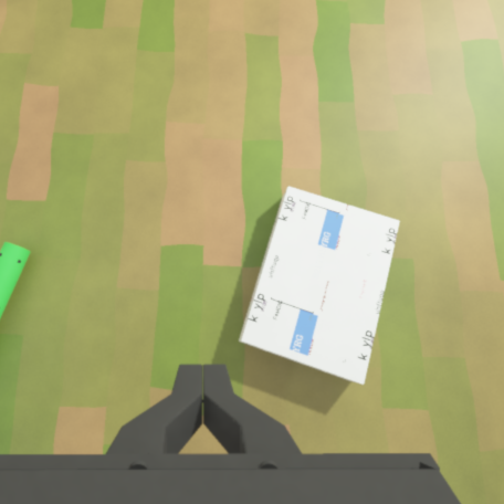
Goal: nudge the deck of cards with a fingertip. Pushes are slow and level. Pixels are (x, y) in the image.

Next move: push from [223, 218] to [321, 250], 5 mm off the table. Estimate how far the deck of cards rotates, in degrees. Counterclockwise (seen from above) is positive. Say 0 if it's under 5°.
-27
